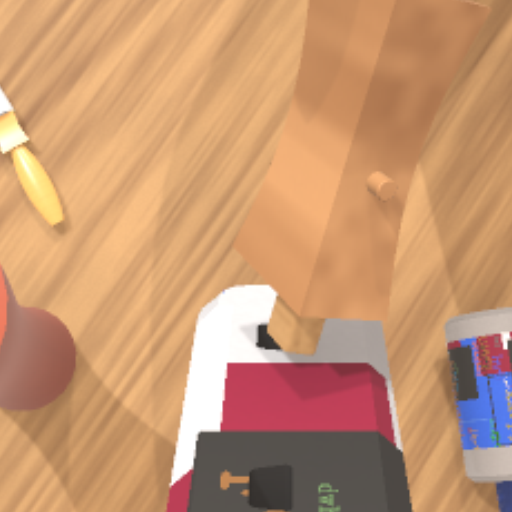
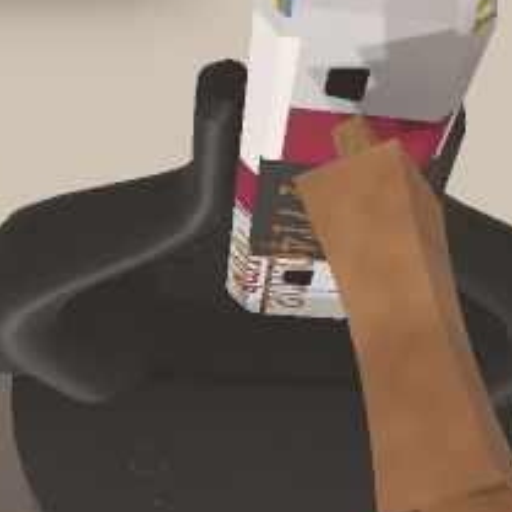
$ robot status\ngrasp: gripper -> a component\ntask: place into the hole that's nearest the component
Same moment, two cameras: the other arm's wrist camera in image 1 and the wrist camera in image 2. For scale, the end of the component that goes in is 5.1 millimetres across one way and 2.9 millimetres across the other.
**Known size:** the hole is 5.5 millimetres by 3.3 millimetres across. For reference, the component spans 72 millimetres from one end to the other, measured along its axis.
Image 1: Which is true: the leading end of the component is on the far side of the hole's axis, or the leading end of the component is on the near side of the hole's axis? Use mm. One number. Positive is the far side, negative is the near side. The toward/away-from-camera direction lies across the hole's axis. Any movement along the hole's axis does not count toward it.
-4
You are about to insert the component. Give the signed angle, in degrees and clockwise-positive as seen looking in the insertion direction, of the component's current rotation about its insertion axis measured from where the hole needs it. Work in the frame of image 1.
-26°
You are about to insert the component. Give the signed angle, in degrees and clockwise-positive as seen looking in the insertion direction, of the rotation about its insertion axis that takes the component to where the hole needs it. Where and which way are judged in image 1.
+26°
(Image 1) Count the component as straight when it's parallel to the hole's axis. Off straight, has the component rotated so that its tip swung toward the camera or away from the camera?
Toward the camera
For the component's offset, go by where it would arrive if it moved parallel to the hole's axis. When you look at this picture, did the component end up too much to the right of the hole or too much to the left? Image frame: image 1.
right
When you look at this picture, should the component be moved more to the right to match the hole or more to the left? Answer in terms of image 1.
left
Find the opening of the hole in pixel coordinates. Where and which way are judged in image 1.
(274, 335)
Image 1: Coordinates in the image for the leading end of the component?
(288, 341)
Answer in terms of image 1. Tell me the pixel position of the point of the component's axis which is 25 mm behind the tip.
(371, 69)
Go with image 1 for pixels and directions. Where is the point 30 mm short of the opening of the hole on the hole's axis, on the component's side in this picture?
(272, 14)
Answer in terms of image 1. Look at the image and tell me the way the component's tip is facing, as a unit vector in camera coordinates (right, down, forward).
[-0.27, 0.91, 0.32]
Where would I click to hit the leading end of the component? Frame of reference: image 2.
(354, 132)
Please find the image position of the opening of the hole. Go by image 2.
(346, 83)
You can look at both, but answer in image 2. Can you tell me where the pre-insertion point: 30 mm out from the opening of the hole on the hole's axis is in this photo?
(325, 461)
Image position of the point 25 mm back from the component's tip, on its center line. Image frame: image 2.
(435, 415)
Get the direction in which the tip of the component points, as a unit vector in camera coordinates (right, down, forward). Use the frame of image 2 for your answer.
[-0.30, -0.83, 0.46]
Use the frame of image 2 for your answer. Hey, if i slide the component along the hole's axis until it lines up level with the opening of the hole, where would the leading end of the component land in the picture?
(355, 111)
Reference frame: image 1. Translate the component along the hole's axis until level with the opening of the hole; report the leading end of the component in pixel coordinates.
(288, 361)
